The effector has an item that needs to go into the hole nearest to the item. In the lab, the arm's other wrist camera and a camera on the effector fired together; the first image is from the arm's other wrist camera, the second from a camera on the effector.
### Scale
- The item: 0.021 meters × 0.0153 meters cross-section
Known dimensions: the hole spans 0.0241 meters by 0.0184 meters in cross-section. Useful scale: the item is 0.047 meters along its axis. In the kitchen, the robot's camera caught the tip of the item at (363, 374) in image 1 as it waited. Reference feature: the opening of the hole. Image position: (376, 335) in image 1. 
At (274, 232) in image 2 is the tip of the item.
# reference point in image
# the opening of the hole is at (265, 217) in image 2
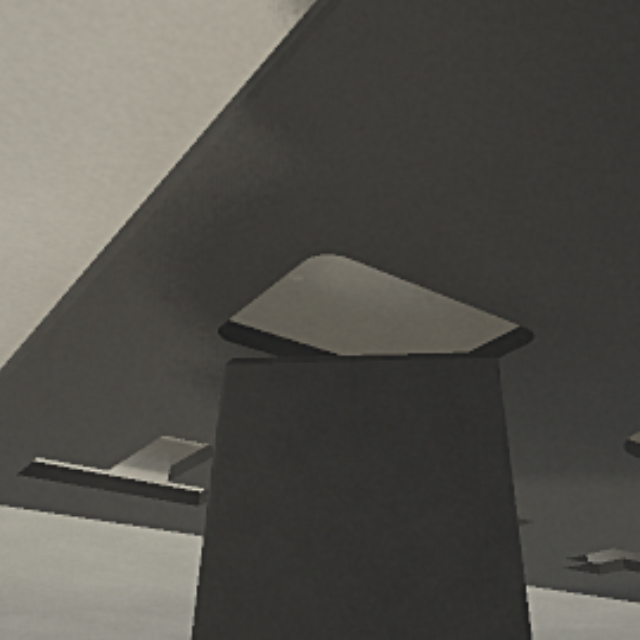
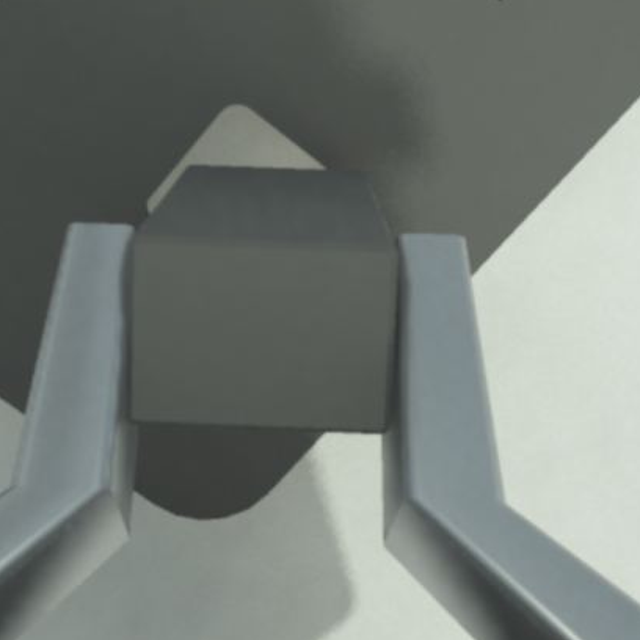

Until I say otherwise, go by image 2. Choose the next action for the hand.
Swing the item's back end 11 degrees away from the camera, pivoting on its tip. Roll it 37 degrees clockwise, as seen from its back end. Then push it straight in.
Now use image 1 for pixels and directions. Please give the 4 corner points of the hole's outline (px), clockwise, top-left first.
(208, 335), (321, 247), (545, 335), (416, 397)
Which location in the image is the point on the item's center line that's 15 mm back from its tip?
(364, 604)
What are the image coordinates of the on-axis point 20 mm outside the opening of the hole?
(373, 632)
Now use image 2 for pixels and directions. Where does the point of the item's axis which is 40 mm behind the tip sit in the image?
(263, 315)
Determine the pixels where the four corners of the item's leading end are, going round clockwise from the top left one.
(190, 168), (362, 174), (357, 295), (187, 288)
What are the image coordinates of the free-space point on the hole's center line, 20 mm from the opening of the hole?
(263, 283)
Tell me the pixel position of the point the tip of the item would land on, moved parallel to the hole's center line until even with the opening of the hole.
(274, 221)
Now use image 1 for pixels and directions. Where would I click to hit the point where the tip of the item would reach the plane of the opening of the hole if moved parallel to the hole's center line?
(364, 333)
